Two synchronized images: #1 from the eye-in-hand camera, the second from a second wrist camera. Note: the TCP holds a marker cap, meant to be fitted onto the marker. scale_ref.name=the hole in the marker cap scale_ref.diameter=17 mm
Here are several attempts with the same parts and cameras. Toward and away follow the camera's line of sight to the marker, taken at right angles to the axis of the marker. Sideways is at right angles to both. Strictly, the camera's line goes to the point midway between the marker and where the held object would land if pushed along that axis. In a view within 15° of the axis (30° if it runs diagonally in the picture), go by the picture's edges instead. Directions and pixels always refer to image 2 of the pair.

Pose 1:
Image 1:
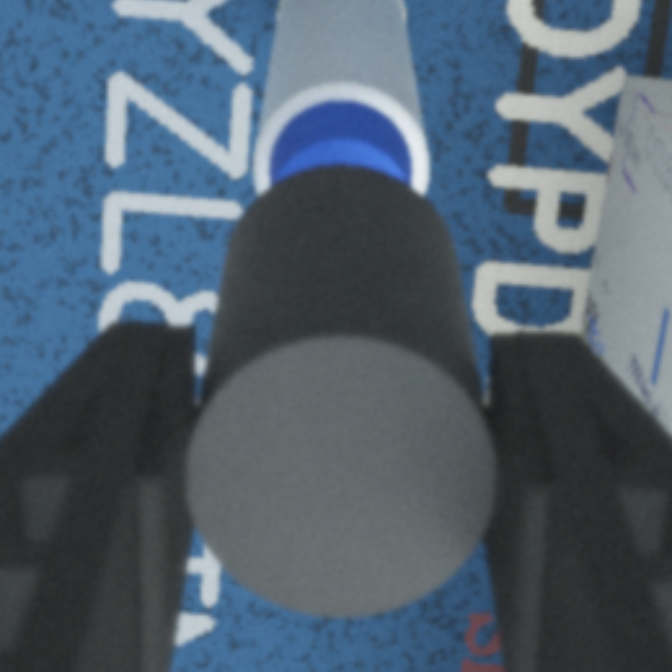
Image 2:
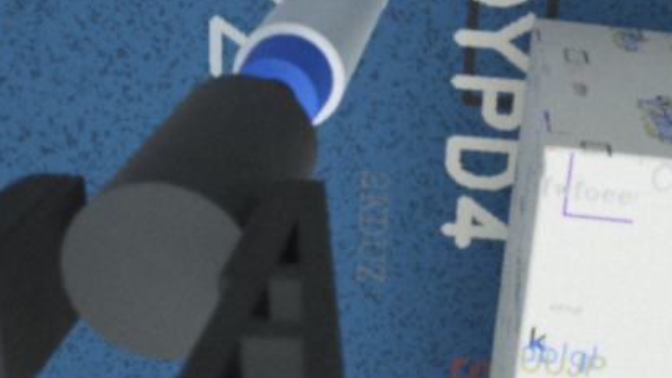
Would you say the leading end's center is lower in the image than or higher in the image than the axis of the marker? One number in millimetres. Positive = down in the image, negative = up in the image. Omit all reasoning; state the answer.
0.0

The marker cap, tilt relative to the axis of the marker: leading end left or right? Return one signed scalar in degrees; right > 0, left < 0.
0

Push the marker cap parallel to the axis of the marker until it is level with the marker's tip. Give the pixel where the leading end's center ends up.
(261, 119)

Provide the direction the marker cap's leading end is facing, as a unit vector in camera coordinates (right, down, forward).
[0.00, -0.37, 0.93]

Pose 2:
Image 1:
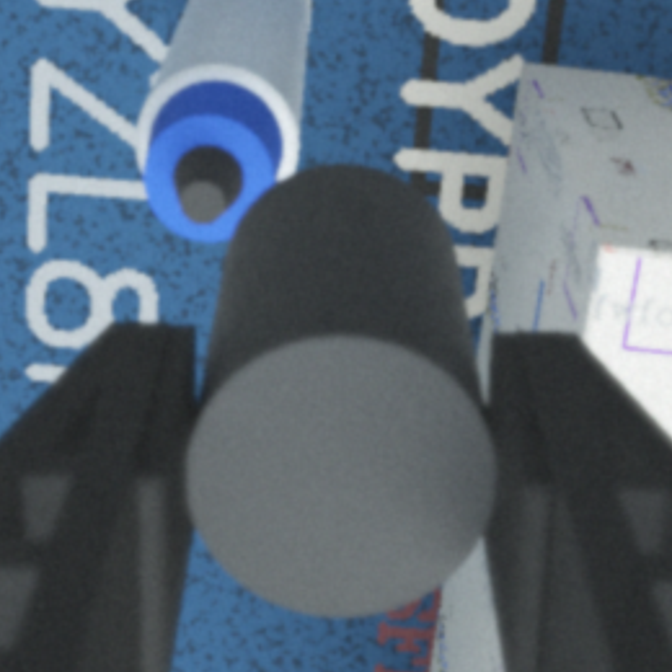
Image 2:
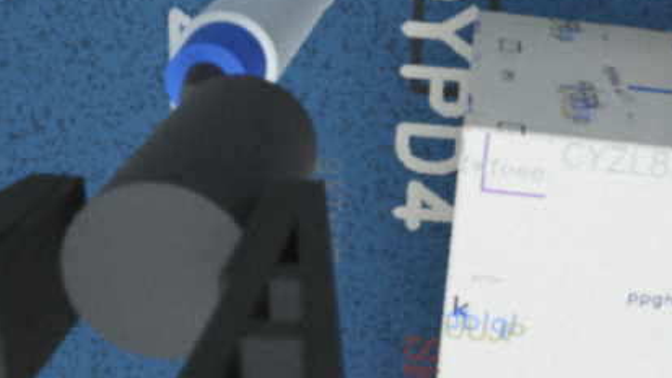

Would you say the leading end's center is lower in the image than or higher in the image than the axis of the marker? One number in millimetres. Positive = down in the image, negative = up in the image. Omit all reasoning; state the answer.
-1.3

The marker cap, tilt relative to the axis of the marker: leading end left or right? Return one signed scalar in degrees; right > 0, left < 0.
0

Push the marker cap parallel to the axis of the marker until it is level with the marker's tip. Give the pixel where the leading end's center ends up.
(279, 91)

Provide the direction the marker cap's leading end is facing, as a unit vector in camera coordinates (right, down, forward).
[0.00, -0.37, 0.93]

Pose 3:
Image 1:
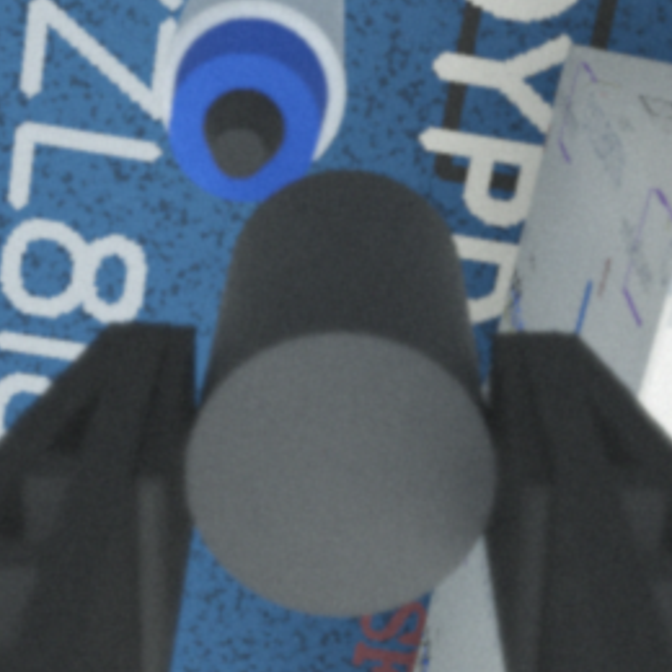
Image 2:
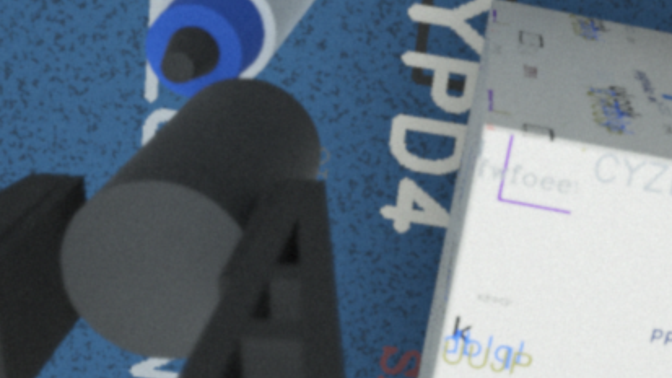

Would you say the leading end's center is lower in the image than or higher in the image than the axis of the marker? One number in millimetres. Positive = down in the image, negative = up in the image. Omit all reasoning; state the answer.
11.1

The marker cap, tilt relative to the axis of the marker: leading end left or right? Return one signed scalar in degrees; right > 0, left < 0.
1

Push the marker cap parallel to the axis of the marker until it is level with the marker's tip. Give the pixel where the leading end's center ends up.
(250, 144)

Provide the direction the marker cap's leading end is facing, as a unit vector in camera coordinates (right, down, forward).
[0.01, -0.35, 0.94]

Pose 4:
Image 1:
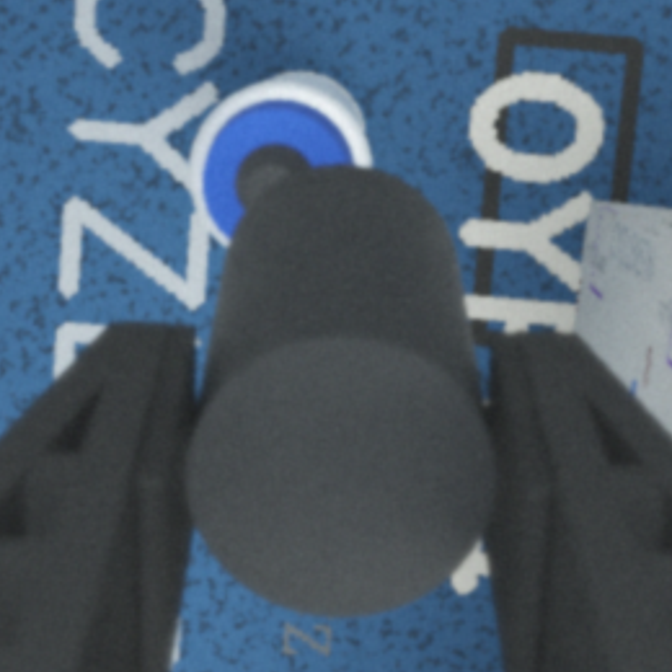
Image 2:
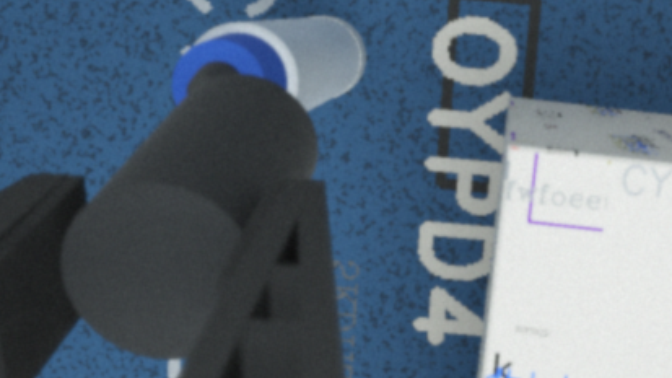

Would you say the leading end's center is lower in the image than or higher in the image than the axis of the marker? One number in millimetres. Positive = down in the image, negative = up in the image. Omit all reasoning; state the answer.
7.3

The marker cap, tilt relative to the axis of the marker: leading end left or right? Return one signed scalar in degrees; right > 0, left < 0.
0

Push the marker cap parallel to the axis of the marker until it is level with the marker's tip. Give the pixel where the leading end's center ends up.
(248, 142)

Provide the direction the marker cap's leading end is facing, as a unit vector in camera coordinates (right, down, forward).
[0.00, -0.37, 0.93]

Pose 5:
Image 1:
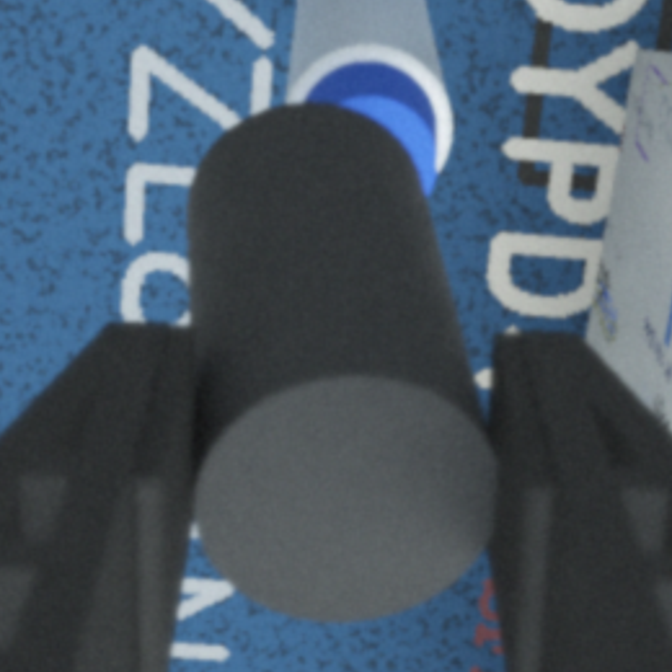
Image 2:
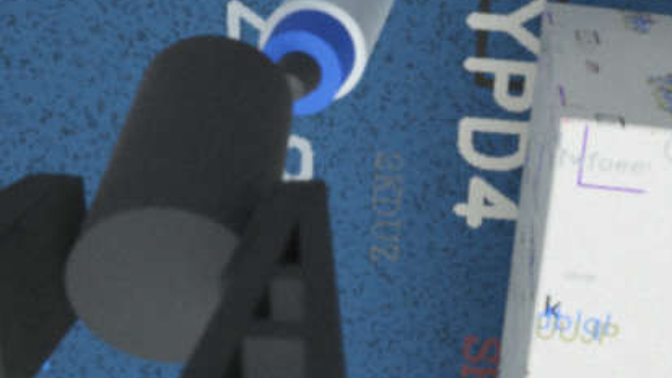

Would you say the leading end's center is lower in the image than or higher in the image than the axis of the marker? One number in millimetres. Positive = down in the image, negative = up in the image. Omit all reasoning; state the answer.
-4.0

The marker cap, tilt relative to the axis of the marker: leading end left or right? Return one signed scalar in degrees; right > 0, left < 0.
-5

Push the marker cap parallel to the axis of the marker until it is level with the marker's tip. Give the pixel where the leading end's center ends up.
(248, 64)

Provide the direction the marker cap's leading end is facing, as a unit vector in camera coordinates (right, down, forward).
[-0.08, -0.54, 0.84]

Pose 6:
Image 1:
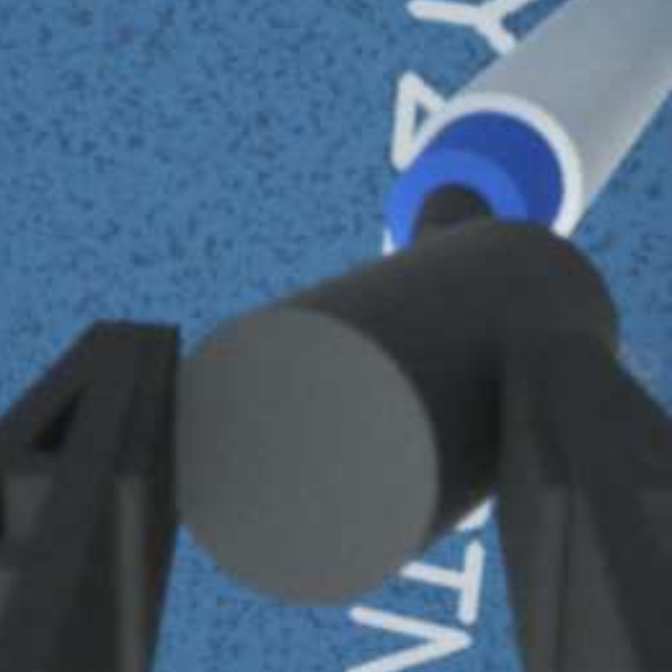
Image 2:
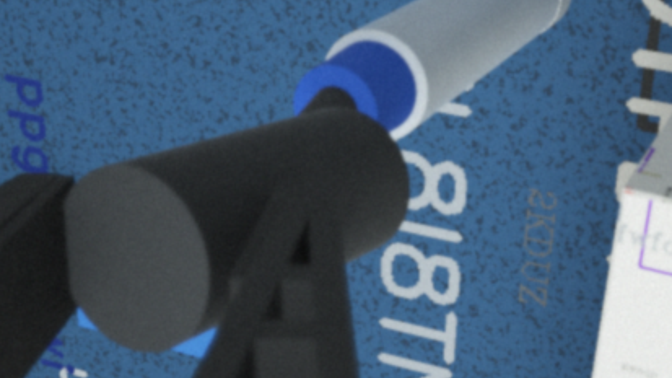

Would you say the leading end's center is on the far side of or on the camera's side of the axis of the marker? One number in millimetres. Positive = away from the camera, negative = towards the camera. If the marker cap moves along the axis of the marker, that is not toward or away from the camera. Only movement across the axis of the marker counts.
-3.8

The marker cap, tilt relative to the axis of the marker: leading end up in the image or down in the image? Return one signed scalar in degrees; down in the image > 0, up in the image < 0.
10

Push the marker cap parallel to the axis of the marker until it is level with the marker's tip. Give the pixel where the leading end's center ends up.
(362, 168)

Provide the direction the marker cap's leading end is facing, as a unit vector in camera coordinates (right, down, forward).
[0.42, -0.21, 0.88]
